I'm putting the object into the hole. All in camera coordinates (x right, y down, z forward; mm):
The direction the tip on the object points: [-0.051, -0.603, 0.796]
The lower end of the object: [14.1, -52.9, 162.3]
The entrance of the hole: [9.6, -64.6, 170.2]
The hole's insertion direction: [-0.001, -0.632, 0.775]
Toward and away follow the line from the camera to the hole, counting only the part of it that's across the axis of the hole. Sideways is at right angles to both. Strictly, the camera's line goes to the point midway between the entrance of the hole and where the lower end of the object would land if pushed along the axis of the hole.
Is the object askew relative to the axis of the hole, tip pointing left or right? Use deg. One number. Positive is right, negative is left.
-3

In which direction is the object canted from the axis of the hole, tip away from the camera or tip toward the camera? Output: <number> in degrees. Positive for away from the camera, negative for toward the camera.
1

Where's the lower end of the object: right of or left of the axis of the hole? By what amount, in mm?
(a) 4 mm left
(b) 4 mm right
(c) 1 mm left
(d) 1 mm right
b

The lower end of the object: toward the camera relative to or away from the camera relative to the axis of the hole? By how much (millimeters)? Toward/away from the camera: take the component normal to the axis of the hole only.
5 mm away
